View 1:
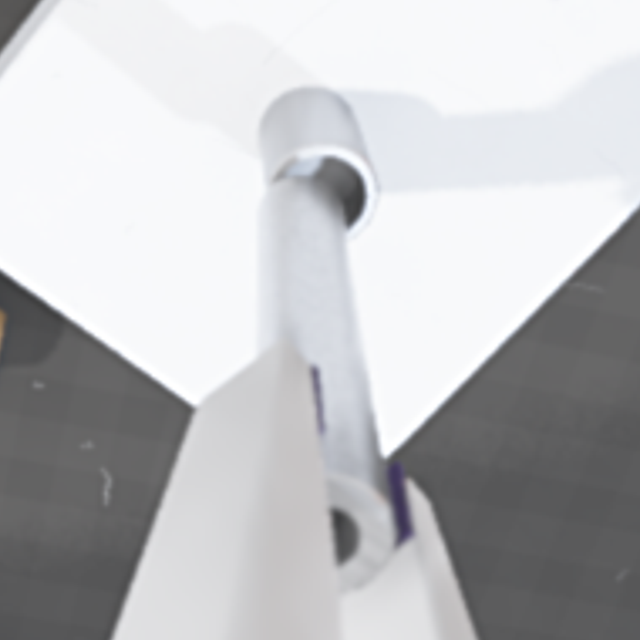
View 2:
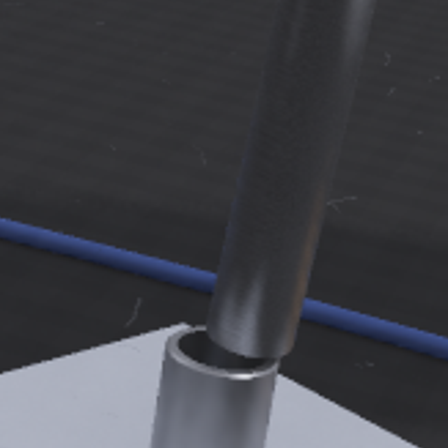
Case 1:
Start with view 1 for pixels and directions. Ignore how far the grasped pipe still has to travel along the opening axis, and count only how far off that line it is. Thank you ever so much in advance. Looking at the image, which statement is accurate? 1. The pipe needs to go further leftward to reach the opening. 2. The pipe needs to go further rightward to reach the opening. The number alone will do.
2
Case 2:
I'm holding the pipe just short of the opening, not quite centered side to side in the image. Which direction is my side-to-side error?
Leftward.
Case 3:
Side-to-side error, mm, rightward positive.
-3.8 mm
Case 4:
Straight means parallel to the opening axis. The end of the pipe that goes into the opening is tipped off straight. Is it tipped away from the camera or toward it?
away
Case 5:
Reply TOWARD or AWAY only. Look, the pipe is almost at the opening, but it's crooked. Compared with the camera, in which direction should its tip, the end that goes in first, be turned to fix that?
TOWARD
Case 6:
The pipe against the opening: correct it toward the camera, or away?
toward the camera
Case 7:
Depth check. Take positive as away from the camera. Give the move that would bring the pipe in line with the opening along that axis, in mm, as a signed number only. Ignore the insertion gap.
-1.5
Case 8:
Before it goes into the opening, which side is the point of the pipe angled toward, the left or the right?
It's angled toward the right.
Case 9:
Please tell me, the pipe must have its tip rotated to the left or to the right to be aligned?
To the left.
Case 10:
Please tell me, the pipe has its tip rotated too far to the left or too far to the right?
Too far to the right.
